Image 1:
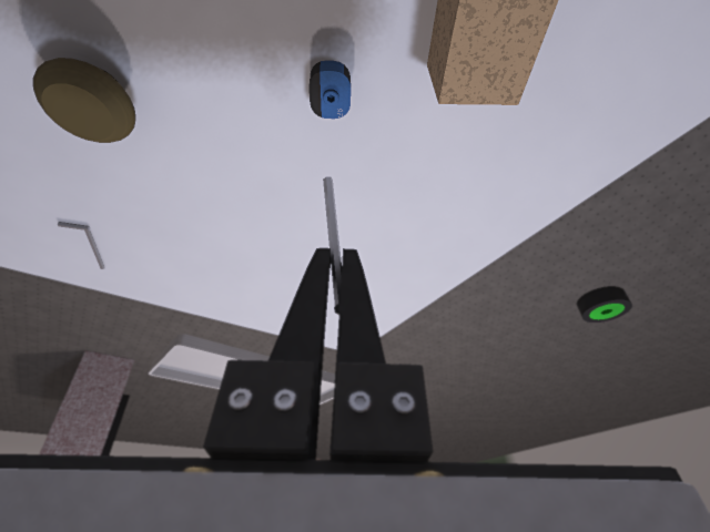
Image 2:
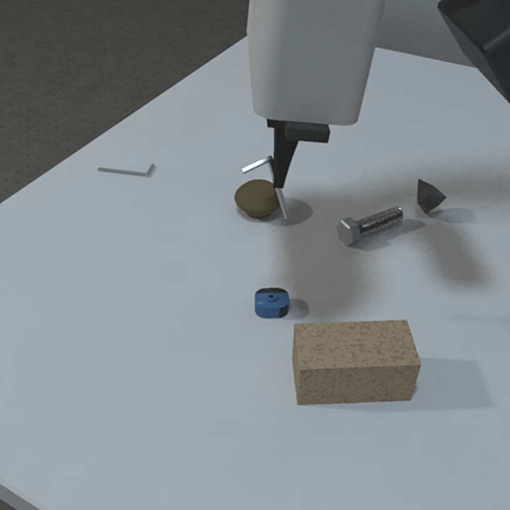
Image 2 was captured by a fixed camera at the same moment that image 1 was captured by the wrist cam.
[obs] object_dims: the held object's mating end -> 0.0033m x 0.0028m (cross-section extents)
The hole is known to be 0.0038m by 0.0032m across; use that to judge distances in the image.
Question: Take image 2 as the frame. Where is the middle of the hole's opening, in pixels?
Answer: (271,296)
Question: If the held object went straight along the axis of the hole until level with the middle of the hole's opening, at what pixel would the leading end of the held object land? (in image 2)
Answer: (283,296)
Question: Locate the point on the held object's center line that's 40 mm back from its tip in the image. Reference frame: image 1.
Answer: (339,293)
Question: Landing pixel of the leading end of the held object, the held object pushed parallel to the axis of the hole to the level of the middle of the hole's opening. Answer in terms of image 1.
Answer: (331,81)
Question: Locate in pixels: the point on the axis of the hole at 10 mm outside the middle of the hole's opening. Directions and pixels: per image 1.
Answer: (330,110)
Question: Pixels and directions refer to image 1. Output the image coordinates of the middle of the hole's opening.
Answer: (331,98)
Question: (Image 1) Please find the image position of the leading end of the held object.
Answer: (327,178)
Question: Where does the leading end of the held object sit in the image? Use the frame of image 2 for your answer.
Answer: (287,217)
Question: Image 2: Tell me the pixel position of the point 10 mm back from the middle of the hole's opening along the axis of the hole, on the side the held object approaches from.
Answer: (271,285)
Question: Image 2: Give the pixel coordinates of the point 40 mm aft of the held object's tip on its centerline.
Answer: (271,165)
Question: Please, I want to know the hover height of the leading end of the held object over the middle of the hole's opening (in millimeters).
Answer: 66 mm
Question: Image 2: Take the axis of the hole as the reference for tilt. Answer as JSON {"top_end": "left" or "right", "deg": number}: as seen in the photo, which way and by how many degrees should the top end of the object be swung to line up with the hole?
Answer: {"top_end": "right", "deg": 14.2}
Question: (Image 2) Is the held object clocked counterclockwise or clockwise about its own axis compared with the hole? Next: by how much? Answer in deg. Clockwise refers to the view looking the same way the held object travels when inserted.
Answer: Can't tell exactly from this view: probably between 14.0° counterclockwise and 52.0° counterclockwise. I'd look again from closer, or from another side.
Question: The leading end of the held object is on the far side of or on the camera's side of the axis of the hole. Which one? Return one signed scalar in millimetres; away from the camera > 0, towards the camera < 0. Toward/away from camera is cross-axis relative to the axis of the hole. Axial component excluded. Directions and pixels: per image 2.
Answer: 1
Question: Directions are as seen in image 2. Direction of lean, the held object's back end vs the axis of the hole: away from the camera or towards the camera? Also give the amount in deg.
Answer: Towards, 7.0°
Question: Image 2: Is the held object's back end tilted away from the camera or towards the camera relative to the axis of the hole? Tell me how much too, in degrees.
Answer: Towards, 7.0°
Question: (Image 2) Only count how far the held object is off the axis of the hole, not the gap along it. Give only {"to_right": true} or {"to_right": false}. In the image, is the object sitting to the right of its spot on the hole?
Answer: {"to_right": true}
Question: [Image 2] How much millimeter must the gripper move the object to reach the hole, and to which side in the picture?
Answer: 8 mm to the left
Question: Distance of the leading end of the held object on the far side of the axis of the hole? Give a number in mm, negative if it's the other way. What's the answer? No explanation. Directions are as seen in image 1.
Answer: -8
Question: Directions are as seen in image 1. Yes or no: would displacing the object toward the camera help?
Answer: No
